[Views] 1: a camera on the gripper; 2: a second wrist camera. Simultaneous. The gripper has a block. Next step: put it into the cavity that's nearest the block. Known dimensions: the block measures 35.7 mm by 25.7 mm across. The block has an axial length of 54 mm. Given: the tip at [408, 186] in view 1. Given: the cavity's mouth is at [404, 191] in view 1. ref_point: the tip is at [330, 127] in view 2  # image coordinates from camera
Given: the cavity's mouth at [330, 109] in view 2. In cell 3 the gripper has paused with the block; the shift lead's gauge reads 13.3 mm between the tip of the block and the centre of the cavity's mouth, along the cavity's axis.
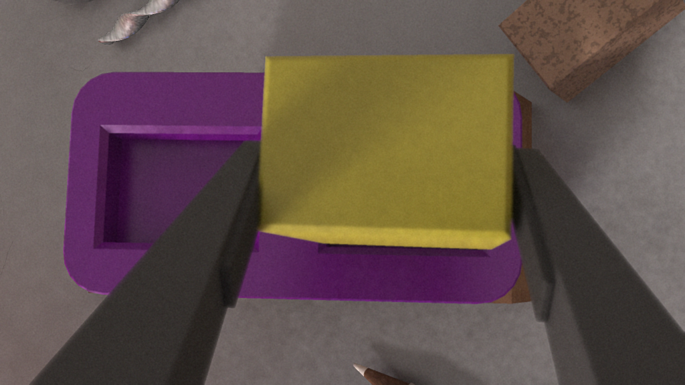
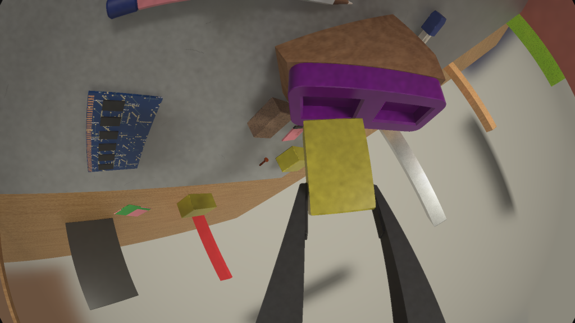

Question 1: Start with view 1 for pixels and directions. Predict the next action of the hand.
Tilt the block's tail end 6° to the right, pivoting on its tip. Then push it straight in.
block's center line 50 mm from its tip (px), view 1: [385, 147]
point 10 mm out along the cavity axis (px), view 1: [405, 186]
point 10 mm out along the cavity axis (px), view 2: [330, 122]
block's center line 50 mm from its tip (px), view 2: [339, 206]
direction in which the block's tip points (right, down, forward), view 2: [-0.06, -0.97, 0.25]
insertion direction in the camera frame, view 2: [0.05, -0.97, 0.25]
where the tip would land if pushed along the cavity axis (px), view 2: [329, 109]
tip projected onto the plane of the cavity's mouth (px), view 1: [406, 192]
